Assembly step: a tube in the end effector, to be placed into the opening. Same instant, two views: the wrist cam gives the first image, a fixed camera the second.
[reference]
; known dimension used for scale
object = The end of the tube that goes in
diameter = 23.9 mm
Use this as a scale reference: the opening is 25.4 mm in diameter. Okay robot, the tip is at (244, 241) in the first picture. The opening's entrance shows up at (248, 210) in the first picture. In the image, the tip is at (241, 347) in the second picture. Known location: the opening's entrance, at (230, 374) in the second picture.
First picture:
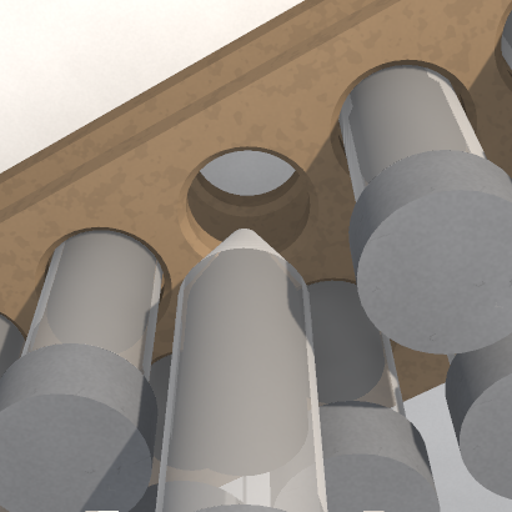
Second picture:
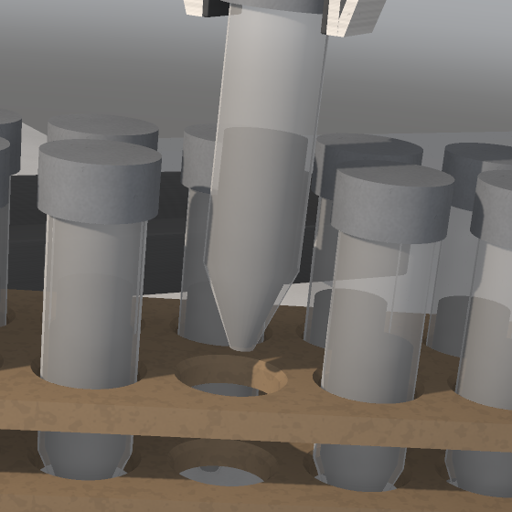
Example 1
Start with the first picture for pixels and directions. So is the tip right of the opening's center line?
no
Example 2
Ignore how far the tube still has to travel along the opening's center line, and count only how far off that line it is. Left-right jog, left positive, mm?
-0.8 mm
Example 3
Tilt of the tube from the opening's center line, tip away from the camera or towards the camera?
towards
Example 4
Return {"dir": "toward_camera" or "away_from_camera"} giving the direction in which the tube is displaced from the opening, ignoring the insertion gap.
{"dir": "away_from_camera"}
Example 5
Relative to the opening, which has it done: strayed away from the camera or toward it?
away
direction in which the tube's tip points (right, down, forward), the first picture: [0.00, -0.47, 0.88]
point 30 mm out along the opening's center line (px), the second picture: (241, 260)
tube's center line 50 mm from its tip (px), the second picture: (264, 151)
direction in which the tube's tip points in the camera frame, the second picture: [-0.11, 0.95, 0.29]
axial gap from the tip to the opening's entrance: 6.4 mm
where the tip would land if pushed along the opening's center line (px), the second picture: (239, 371)
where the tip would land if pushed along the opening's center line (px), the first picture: (244, 225)
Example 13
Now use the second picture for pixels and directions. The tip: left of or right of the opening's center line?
right
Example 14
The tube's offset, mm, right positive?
2.1 mm
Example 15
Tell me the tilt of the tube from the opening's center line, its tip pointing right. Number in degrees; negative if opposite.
-1
